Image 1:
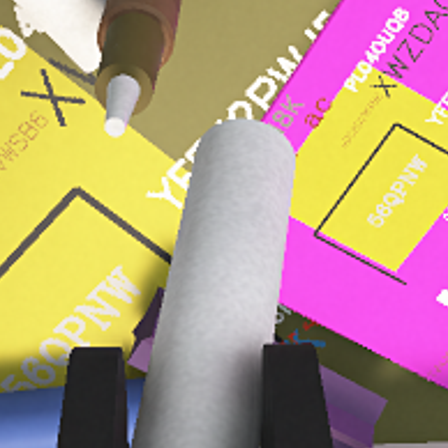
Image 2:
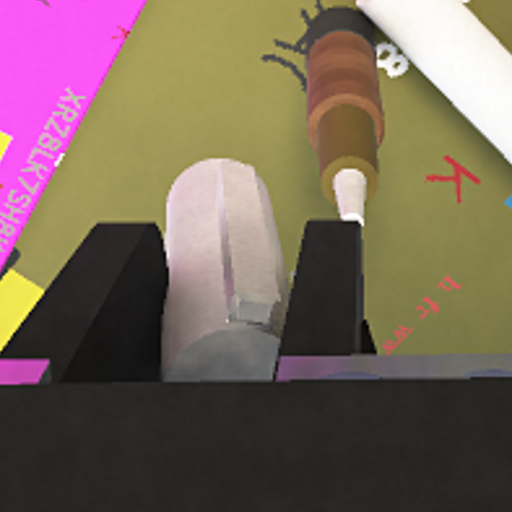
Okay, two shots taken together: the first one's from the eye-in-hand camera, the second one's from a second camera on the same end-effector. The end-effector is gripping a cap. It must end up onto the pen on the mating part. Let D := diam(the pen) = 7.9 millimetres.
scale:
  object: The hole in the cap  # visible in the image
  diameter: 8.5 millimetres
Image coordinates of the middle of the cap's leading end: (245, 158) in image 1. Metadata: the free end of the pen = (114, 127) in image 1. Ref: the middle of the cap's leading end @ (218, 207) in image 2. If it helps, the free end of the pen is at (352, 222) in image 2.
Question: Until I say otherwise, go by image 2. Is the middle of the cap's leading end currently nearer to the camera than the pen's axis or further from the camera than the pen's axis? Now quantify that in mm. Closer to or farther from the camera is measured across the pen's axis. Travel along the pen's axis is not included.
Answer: Nearer, 2.2 mm
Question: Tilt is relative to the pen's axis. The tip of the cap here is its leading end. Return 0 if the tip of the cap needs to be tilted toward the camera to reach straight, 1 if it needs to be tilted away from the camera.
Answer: 0
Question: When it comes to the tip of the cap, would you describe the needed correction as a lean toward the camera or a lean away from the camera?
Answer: Toward
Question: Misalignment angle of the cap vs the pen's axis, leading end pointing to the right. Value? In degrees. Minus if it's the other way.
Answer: -4.4
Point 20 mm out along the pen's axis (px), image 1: (94, 212)
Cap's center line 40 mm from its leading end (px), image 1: (200, 420)
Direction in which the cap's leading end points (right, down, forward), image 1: [0.13, -0.69, 0.71]
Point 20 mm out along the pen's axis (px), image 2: (358, 311)
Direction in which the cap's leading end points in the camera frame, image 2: [-0.17, -0.18, 0.97]
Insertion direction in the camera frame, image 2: [-0.08, -0.36, 0.93]
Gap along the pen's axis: 1.2 mm
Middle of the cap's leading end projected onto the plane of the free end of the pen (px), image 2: (219, 202)
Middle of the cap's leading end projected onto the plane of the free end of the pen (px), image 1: (245, 153)
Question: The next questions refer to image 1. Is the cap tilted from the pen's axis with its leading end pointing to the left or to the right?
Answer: Right
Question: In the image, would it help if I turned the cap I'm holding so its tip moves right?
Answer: No
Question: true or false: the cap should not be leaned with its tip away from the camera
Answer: false
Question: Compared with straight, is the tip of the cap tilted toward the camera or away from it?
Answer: The tip is tilted 11.4° toward the camera.
